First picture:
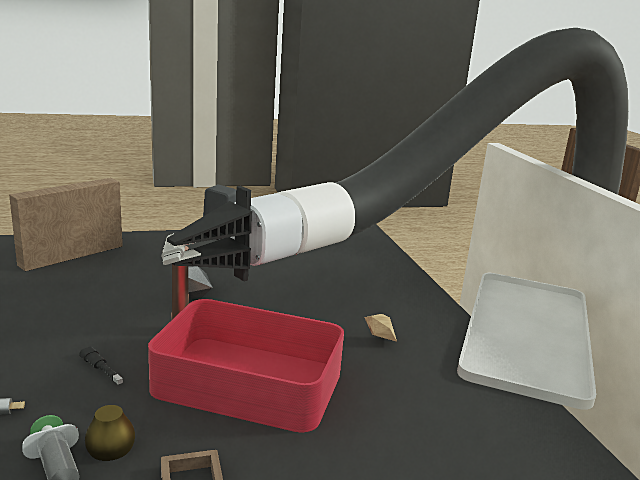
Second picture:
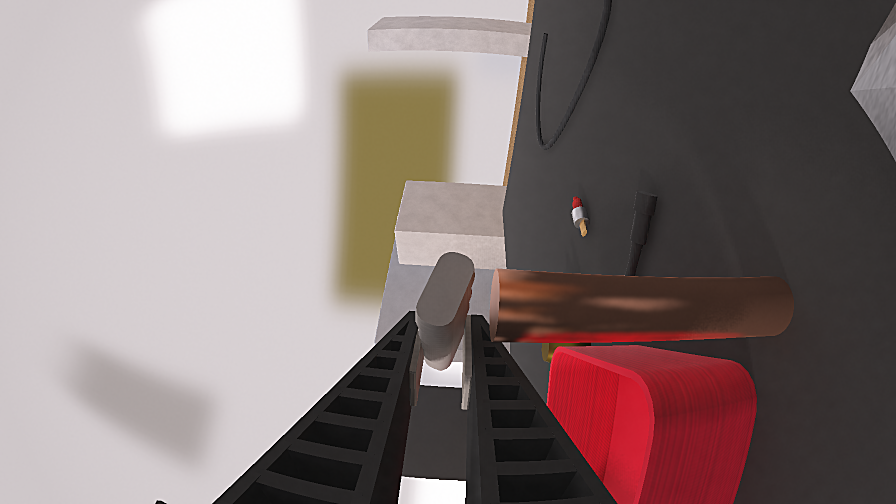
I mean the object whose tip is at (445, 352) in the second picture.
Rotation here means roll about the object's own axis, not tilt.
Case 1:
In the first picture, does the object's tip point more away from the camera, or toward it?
Toward

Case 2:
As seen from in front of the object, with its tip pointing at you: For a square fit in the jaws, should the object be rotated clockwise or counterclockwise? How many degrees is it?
Clockwise, 18.7°

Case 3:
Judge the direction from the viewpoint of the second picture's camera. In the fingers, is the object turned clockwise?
Yes
